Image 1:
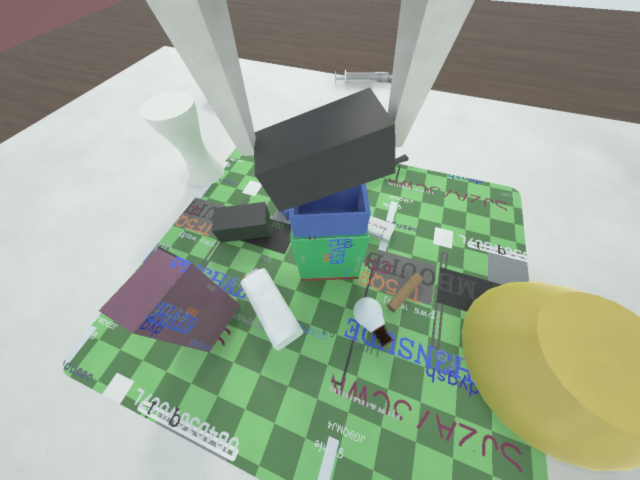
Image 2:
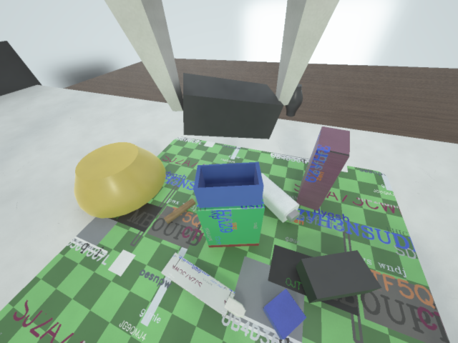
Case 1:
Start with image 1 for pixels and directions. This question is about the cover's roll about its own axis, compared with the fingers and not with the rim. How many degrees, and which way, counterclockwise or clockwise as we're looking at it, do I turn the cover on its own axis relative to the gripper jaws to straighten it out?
9 degrees clockwise
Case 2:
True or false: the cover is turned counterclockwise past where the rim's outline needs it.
True
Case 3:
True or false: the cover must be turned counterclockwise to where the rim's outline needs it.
False
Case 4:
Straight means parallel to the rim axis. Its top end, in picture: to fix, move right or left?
right
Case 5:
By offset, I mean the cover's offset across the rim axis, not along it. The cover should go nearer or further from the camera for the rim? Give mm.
Further, 12.1 mm.
